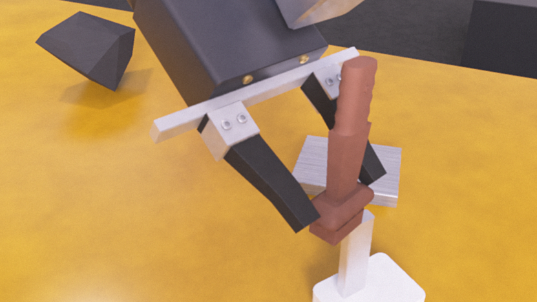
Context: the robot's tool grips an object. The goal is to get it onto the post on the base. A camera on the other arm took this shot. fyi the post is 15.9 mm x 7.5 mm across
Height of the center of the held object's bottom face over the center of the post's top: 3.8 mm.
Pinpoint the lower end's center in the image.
(335,227)

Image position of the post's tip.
(358,218)

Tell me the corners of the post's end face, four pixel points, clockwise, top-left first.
(341,219), (366,208), (375,217), (350,228)

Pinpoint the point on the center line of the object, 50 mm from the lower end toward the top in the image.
(349,136)

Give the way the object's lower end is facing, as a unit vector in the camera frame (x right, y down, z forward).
[-0.10, 0.87, 0.48]

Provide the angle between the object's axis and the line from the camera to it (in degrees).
50.6°

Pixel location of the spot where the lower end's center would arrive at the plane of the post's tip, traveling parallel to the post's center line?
(335,232)

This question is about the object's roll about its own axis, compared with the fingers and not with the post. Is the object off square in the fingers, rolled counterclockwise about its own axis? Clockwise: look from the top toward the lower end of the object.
yes

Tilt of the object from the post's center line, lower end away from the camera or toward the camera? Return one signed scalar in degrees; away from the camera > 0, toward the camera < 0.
-3.6

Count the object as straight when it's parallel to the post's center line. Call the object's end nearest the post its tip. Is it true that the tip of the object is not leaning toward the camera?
No

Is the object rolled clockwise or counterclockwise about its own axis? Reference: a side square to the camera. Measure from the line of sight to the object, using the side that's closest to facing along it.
clockwise

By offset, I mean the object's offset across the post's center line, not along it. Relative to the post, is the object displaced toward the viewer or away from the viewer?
Toward the viewer

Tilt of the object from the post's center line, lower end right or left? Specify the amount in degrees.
left, 3.1°

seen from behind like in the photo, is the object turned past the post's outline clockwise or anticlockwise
anticlockwise

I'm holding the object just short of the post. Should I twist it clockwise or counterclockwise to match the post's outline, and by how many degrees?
Clockwise, 18.5 degrees.
